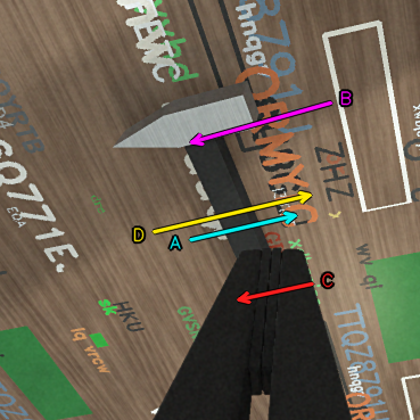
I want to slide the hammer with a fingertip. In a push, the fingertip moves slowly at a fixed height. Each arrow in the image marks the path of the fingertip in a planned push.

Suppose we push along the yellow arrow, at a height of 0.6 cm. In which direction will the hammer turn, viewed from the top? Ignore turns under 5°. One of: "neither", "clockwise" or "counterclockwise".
counterclockwise
